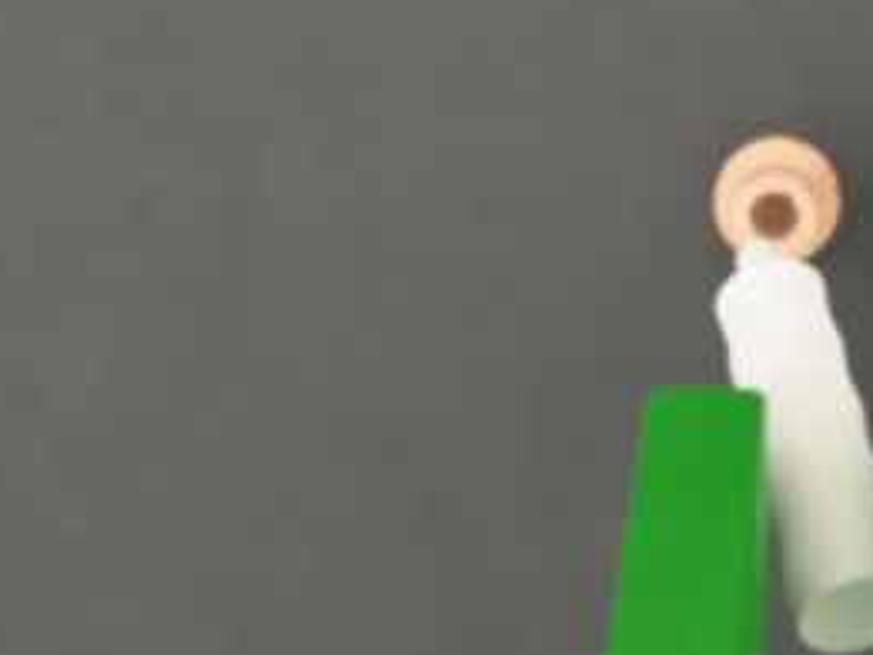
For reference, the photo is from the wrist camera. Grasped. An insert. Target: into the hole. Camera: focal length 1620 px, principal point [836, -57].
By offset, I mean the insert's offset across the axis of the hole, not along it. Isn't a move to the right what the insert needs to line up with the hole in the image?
Yes
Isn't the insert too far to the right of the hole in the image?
No
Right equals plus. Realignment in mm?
1.3 mm
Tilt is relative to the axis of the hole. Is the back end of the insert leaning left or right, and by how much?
Right, 14°
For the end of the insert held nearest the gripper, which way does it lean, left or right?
right
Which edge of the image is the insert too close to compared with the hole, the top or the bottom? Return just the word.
bottom
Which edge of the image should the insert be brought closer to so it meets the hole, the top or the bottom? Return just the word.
top
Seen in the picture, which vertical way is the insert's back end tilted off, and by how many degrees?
Down, 31°
